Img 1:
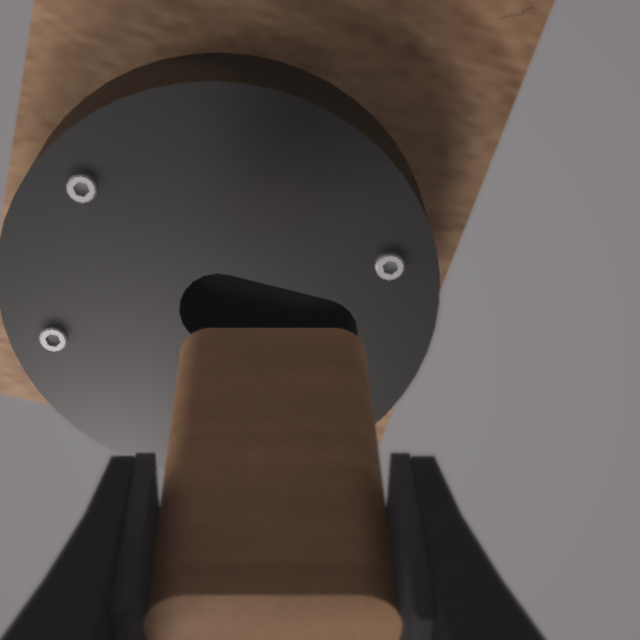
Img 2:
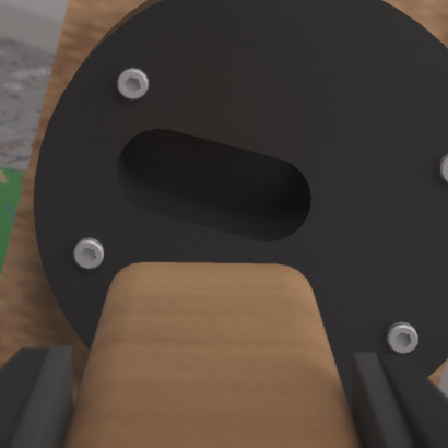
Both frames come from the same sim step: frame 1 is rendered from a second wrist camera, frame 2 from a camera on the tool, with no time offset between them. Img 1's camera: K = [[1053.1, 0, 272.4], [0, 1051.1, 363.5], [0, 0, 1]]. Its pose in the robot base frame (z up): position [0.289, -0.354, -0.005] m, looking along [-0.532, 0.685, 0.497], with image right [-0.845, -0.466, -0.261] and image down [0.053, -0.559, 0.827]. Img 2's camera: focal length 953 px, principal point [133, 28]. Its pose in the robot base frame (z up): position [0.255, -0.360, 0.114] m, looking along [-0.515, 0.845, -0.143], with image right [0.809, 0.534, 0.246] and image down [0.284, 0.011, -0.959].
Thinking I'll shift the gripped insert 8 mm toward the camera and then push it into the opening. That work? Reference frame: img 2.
Not yet. Swing the gripped insert's back end 3 deg away from the camera, pivoting on its tip. Roll it 15 deg clockwise, as seen from its back end. Then make that move, and slide it straight in.
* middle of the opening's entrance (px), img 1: [268, 322]
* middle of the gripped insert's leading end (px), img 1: [272, 356]
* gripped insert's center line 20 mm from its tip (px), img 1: [272, 446]
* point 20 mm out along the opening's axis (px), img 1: [266, 388]
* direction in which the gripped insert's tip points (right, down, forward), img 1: [0.00, -0.56, 0.83]
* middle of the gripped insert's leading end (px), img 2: [210, 299]
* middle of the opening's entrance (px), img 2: [213, 185]
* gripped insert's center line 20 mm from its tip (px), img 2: [210, 369]
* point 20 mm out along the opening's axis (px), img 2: [216, 231]
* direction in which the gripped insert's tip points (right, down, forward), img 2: [0.08, -0.08, 0.99]
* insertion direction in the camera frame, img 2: [0.07, -0.13, 0.99]
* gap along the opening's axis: 24 mm
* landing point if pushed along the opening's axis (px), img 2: [207, 234]
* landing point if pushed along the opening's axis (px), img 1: [274, 280]

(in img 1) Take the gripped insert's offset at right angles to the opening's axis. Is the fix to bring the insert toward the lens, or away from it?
Away from the lens, 8 mm.

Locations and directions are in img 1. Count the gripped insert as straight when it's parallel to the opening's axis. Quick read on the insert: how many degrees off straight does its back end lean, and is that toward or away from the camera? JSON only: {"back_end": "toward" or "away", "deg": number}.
{"back_end": "away", "deg": 3}

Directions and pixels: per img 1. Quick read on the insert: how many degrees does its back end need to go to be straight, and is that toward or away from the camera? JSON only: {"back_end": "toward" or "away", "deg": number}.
{"back_end": "toward", "deg": 3}
